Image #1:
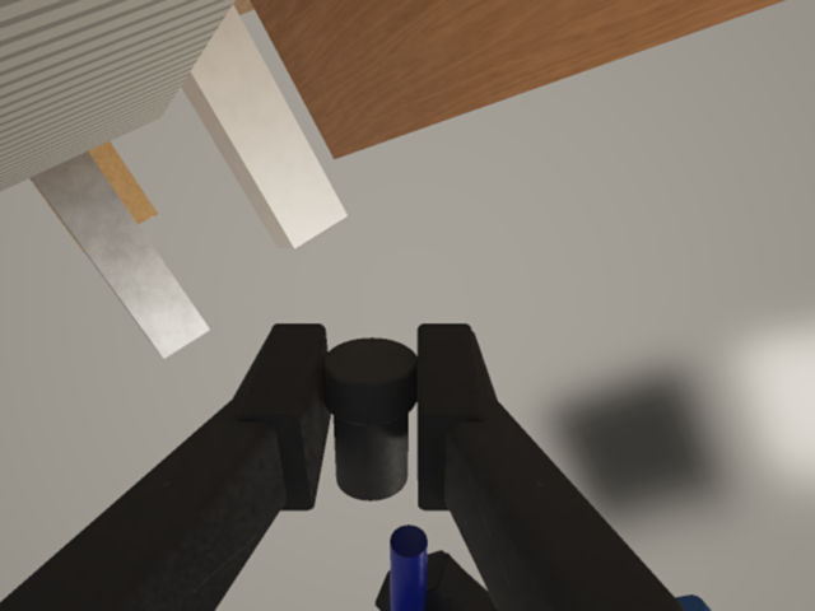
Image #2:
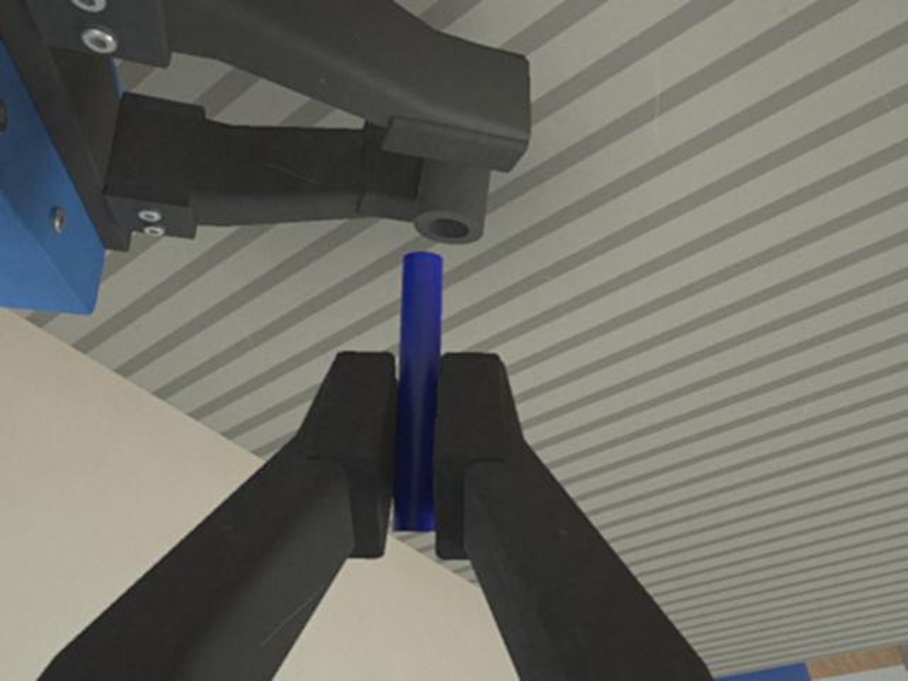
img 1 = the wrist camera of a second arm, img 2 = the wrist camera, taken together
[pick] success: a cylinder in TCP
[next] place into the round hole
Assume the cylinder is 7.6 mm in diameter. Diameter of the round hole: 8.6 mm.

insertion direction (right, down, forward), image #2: [0.12, -0.95, 0.30]
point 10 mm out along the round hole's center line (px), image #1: (372, 513)
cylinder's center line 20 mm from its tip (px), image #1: (407, 600)
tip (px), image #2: (422, 259)
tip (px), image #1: (408, 540)
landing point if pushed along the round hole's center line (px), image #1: (409, 496)
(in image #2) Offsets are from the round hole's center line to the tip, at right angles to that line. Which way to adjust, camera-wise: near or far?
Far.
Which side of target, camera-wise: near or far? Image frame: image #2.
Near.
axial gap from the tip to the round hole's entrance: 11.3 mm
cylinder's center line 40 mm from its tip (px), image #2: (416, 480)
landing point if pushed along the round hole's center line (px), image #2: (431, 205)
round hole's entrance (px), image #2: (448, 228)
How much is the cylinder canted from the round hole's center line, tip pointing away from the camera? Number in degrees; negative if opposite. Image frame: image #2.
-1
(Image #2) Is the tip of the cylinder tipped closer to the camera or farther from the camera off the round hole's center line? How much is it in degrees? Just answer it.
closer, 1°
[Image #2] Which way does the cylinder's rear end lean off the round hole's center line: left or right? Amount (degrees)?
right, 7°
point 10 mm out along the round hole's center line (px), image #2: (441, 273)
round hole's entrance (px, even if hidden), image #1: (372, 475)
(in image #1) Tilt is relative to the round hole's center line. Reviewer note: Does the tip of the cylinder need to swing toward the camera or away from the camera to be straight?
The tip needs to swing 7° away from the camera.
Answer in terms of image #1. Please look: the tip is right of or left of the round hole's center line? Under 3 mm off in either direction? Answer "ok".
right
